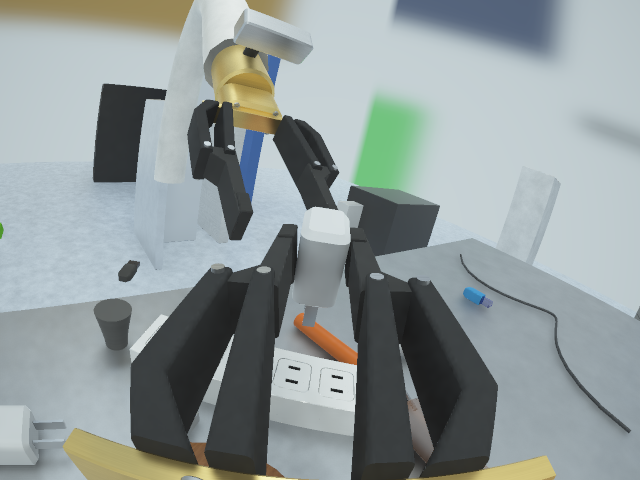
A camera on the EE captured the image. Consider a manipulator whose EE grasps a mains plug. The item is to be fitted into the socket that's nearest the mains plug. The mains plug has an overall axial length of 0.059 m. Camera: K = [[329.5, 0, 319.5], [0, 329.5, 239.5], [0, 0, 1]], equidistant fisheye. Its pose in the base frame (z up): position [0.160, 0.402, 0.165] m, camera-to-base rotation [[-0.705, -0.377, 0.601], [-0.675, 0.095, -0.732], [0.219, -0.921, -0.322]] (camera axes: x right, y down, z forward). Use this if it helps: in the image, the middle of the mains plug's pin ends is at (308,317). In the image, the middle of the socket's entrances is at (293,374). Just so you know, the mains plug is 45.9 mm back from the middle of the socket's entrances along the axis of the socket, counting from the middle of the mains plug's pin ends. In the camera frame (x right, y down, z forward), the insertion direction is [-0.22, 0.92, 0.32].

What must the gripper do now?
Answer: Swing the mains plug's top 2 degrees right and 12 degrees away from the camera, pivoting on its bottom. Twist it 4 degrees clockwise, as seen from its top. Move the mains plug 1 mm left and 3 mm away from the camera. Then push it straight in.

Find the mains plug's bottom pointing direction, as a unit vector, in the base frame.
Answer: [0.09, -0.18, -0.98]

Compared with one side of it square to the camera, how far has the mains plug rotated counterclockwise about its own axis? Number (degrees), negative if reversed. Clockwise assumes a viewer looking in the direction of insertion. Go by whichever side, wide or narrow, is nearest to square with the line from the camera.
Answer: 3

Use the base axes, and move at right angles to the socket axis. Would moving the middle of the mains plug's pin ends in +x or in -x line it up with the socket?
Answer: +x

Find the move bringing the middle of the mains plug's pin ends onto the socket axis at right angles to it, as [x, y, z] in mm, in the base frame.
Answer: [2.6, -1.8, 0.0]

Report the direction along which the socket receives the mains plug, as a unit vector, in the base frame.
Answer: [0.00, 0.00, -1.00]
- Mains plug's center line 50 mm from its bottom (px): (324,237)
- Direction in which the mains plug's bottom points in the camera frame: [-0.16, 0.85, 0.51]
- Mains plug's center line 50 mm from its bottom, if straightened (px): (330,230)
